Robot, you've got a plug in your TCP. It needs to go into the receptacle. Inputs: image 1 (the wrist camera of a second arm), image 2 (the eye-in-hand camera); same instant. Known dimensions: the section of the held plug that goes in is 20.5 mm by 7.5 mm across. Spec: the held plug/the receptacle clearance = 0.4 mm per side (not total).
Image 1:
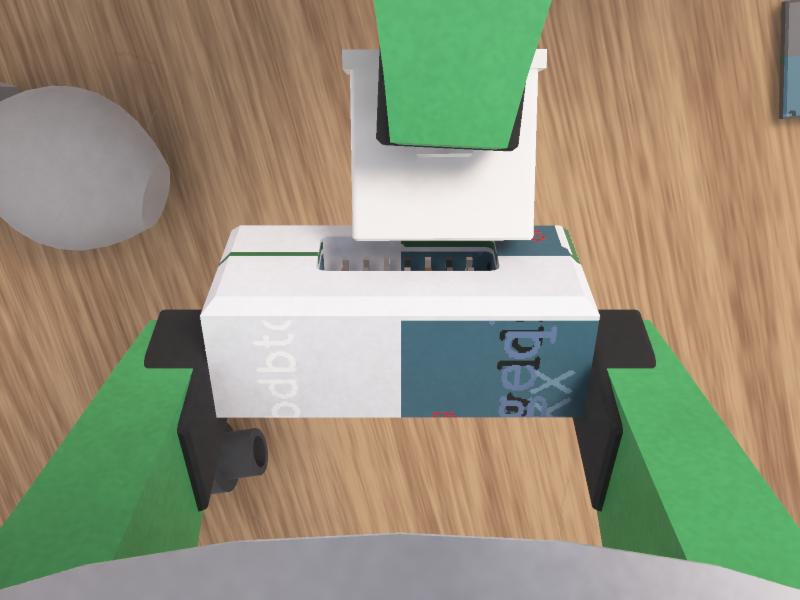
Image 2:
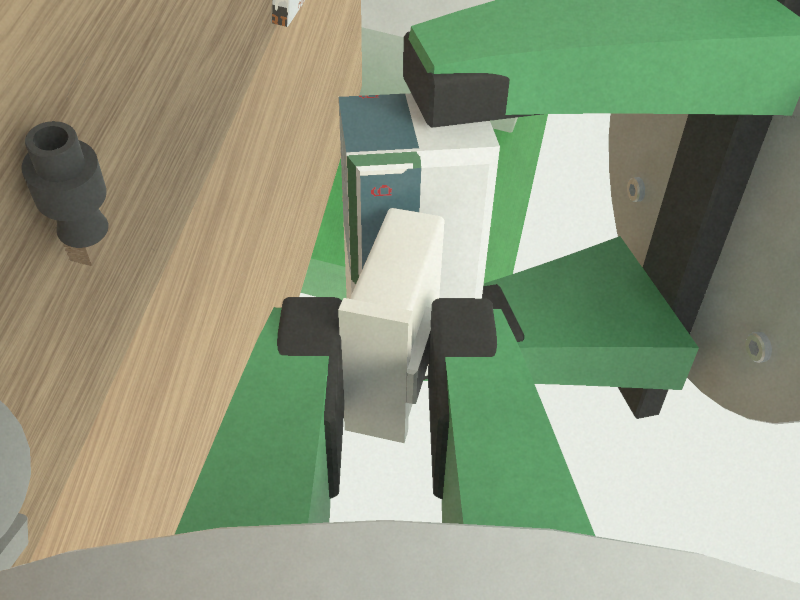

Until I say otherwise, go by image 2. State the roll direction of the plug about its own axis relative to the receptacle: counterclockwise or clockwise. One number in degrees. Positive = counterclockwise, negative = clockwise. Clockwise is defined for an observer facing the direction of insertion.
0
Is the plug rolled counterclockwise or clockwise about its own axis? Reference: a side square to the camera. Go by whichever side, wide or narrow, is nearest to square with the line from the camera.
counterclockwise
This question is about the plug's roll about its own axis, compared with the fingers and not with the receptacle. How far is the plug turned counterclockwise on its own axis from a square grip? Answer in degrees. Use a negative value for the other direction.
0
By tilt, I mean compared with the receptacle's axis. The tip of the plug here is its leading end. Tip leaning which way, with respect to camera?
Away from the camera.
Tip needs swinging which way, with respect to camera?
Toward the camera.
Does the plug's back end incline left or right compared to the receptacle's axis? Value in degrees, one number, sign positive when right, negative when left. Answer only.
-21
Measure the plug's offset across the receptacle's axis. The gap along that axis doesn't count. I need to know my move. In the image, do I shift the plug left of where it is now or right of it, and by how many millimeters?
Left of it, 0.7 mm
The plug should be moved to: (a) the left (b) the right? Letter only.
a
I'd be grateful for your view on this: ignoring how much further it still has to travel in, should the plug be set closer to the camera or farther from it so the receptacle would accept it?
farther
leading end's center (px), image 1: (441, 236)
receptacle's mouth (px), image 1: (407, 252)
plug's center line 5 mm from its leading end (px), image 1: (441, 193)
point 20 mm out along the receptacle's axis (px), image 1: (408, 87)
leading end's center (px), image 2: (414, 270)
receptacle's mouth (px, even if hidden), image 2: (411, 280)
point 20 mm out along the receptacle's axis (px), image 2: (433, 387)
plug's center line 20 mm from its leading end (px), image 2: (375, 377)
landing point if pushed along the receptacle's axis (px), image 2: (412, 259)
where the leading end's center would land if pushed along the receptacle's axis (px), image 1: (441, 253)
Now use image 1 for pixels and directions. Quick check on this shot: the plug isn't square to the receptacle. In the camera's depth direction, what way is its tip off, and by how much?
Toward the camera, 22°
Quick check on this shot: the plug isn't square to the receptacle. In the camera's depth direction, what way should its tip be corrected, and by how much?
Away from the camera, 22°
